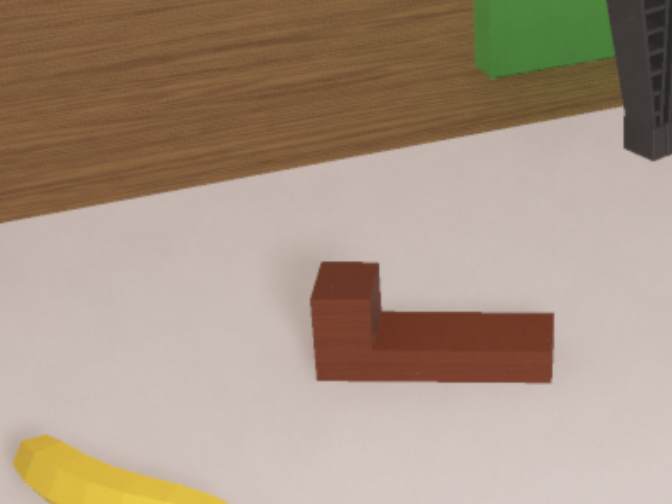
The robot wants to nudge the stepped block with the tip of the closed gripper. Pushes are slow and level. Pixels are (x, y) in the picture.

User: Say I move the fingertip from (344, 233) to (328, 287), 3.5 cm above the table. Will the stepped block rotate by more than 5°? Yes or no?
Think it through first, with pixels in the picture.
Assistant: In the picture, it goes mostly down.
The center of mass is at (411, 335). Projected to the push's height, it's at (409, 293).
The push's line passes left of the center of mass.
Pushing down, left of the center of mass, turns it counterclockwise.
Answer: Yes
